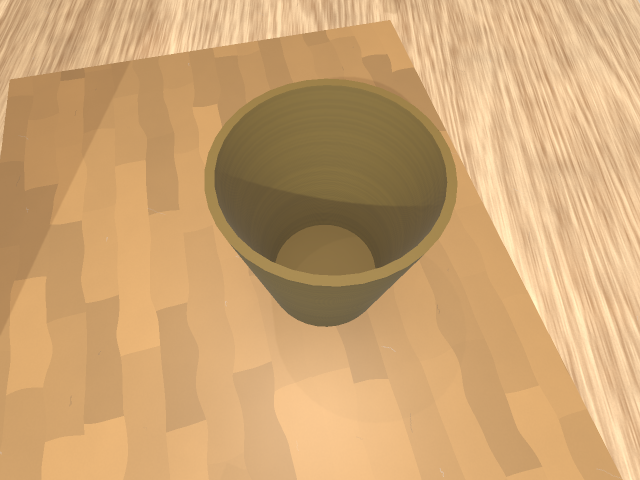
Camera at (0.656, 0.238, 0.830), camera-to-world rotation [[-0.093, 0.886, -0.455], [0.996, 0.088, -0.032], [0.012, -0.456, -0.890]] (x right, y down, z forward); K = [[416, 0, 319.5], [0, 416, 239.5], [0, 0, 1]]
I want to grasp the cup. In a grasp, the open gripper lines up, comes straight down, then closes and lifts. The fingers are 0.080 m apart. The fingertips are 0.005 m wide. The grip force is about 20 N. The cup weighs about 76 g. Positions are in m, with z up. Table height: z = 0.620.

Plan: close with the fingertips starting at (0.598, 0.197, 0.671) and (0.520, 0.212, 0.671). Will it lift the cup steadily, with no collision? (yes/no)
no
